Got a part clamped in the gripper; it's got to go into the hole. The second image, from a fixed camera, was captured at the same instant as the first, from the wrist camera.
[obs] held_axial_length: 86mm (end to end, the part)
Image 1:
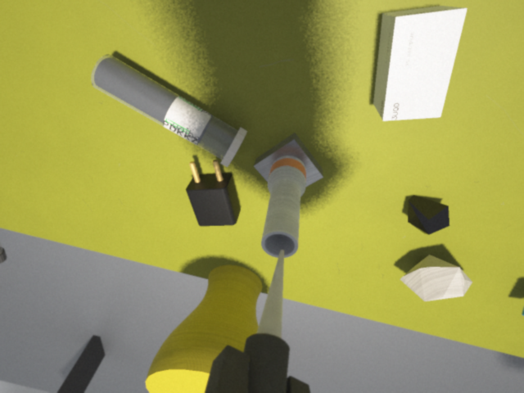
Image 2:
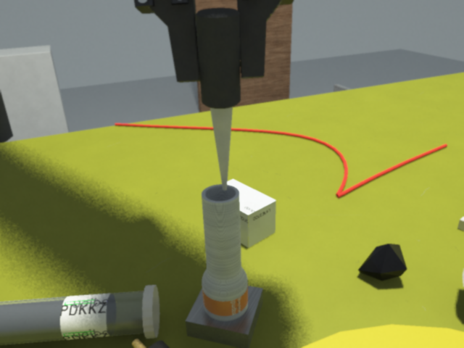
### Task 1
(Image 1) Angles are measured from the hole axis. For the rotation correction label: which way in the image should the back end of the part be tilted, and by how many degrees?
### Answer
Right, 2°
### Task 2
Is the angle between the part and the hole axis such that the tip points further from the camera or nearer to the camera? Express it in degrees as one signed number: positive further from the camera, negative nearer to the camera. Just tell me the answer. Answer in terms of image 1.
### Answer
-4
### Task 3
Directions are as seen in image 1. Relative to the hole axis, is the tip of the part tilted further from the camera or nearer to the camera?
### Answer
Nearer
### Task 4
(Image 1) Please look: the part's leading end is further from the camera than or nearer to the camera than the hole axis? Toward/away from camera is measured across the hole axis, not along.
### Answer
Further
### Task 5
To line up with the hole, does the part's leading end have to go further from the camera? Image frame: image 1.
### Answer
No
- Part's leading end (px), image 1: (282, 251)
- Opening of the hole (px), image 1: (279, 245)
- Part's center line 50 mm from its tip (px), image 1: (266, 349)
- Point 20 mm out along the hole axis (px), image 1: (275, 275)
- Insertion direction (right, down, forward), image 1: [0.13, -0.58, 0.80]
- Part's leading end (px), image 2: (224, 189)
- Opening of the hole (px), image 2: (220, 193)
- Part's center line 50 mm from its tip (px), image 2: (220, 96)
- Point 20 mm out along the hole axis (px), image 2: (218, 158)
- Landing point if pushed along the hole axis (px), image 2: (225, 193)
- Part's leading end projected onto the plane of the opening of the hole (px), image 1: (282, 247)
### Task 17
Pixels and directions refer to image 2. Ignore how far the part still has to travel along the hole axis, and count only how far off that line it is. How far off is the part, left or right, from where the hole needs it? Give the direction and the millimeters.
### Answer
2.3 mm right
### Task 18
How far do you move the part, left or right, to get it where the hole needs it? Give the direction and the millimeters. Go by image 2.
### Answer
2.3 mm left
